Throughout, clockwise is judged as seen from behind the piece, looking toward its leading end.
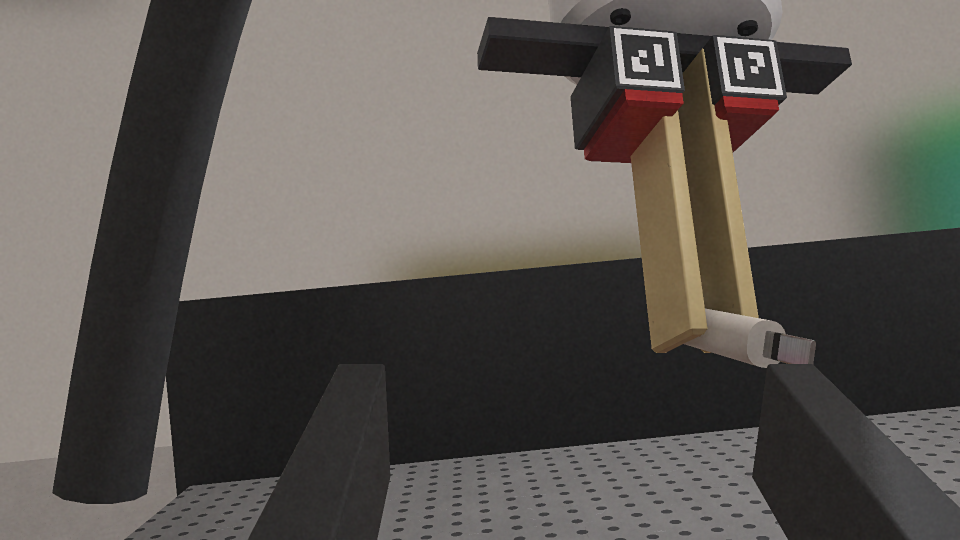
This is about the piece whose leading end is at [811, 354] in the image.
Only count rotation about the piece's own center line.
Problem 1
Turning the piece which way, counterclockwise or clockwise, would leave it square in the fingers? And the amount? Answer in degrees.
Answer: Clockwise, 6.2 degrees
